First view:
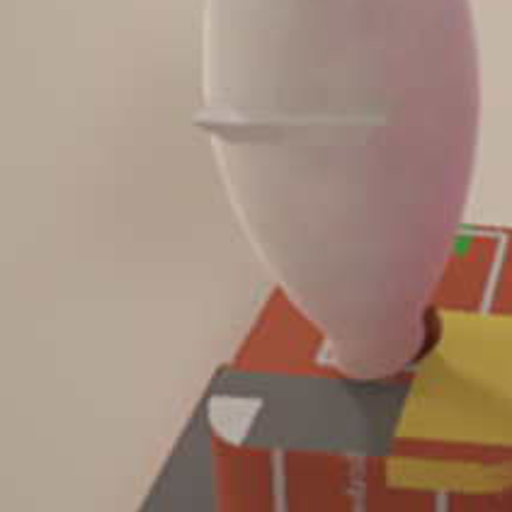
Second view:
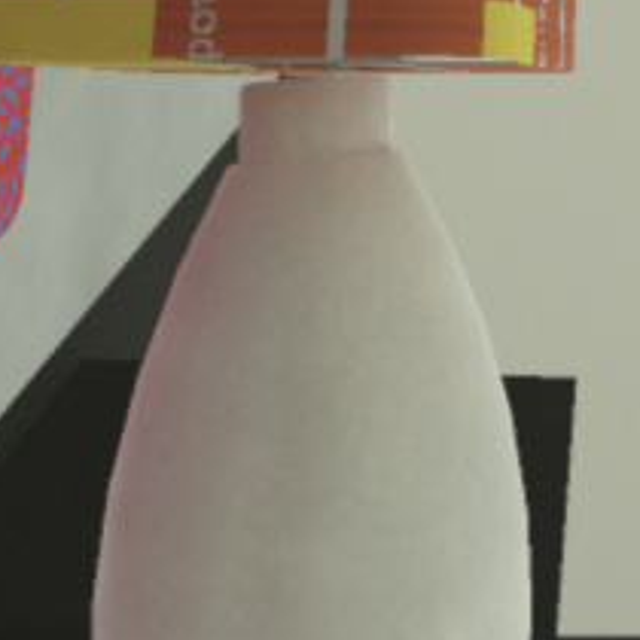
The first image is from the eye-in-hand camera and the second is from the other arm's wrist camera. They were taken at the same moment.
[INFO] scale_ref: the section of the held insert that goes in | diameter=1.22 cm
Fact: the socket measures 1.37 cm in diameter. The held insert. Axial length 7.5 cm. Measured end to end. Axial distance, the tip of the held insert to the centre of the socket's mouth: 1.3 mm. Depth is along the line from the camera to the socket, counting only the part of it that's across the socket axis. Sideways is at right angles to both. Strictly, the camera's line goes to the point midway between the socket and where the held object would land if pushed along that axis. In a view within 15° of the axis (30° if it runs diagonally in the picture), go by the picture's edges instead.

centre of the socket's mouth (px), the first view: x=394, y=331
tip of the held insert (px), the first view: x=378, y=345
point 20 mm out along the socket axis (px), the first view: x=394, y=213
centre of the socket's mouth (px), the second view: x=322, y=67
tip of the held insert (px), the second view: x=316, y=80
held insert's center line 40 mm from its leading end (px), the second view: x=324, y=587
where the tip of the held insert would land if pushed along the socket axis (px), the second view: x=317, y=65
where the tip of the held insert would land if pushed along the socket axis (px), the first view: x=378, y=352

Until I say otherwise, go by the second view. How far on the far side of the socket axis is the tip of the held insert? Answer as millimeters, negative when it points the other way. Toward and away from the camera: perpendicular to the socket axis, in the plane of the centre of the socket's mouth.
-4

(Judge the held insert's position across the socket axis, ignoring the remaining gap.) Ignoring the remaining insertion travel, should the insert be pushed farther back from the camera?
Yes.

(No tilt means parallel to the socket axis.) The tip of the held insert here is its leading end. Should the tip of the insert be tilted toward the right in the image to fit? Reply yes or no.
yes

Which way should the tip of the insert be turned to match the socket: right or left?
Right

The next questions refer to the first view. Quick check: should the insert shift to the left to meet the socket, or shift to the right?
It should shift to the right.

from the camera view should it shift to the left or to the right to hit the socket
to the right
